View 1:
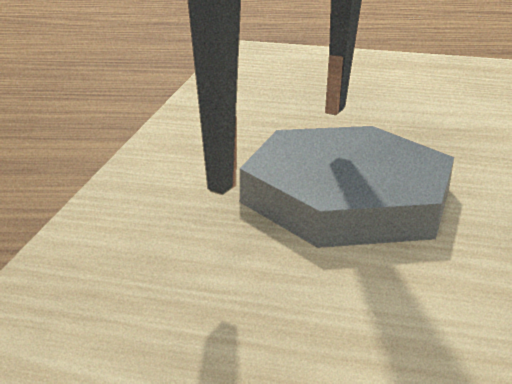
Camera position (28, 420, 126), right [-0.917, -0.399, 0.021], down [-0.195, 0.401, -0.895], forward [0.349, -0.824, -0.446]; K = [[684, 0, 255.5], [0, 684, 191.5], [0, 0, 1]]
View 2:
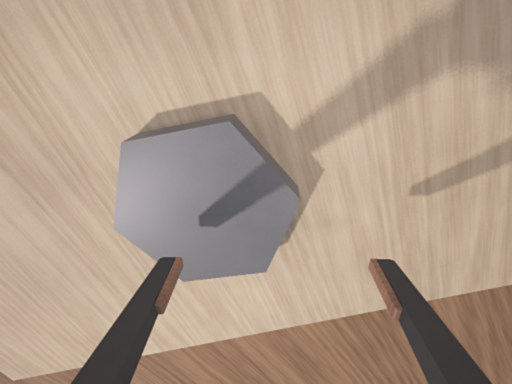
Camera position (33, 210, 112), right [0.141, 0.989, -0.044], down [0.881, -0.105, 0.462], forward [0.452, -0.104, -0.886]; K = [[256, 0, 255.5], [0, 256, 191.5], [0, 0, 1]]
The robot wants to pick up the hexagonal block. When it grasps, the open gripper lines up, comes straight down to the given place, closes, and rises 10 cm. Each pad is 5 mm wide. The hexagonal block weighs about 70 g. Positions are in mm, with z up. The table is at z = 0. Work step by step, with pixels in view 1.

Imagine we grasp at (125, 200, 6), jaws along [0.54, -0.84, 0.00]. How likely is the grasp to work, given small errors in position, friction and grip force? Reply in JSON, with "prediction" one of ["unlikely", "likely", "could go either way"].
Open fingertips: (233, 154) and (262, 242)
Their height above the table: 6 mm
Way in: clear.
The fingers overlap it by 9 mm from their tips.
They meet a corner or a slope.
That's too steep for friction to hold.
Answer: {"prediction": "unlikely"}
